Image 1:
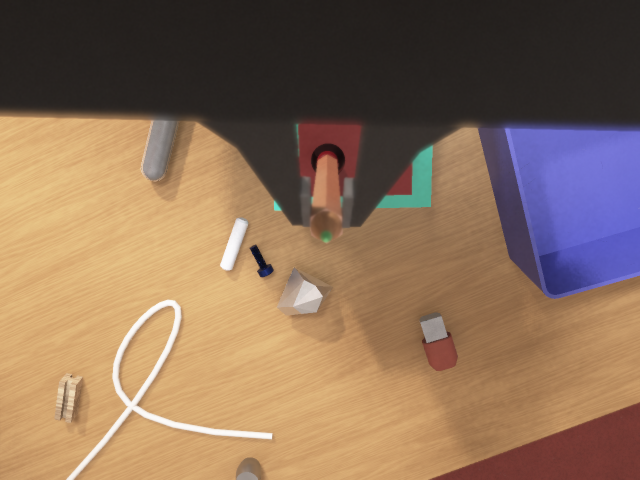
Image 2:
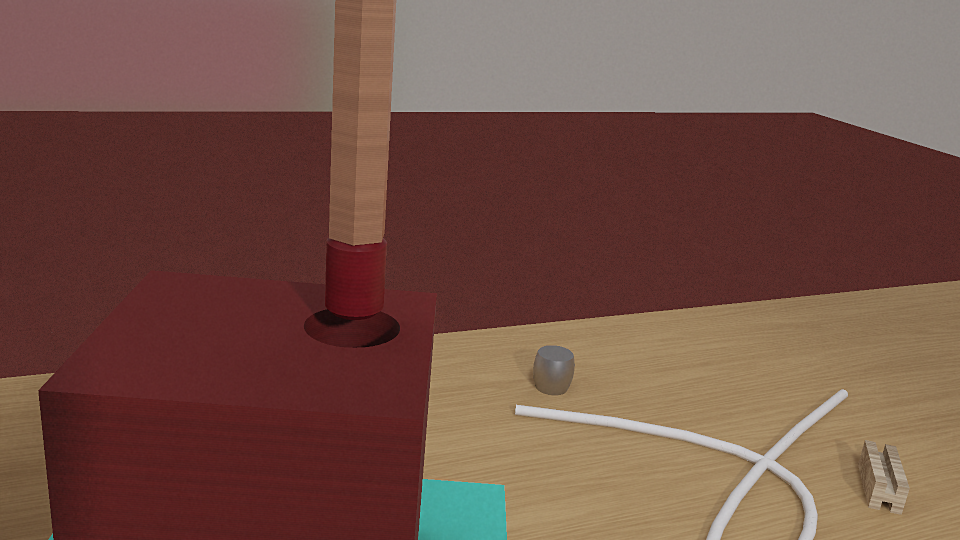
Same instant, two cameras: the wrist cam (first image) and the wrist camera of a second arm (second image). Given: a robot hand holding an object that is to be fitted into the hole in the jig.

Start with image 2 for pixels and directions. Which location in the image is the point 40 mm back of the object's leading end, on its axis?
(364, 45)
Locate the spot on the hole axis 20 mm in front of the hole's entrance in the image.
(357, 203)
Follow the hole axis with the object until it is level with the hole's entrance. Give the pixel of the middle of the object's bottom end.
(353, 326)
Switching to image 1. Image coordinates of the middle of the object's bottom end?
(327, 161)
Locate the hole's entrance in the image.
(328, 160)
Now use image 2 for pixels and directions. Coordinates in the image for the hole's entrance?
(352, 326)
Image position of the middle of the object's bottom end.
(354, 310)
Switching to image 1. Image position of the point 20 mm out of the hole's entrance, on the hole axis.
(327, 167)
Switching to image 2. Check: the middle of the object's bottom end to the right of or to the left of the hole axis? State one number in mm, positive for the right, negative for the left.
0.2
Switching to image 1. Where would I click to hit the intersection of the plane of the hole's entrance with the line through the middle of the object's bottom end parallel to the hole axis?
(327, 160)
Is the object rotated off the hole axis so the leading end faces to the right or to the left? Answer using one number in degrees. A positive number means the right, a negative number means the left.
0
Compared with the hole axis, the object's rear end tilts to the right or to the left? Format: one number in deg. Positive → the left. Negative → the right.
0
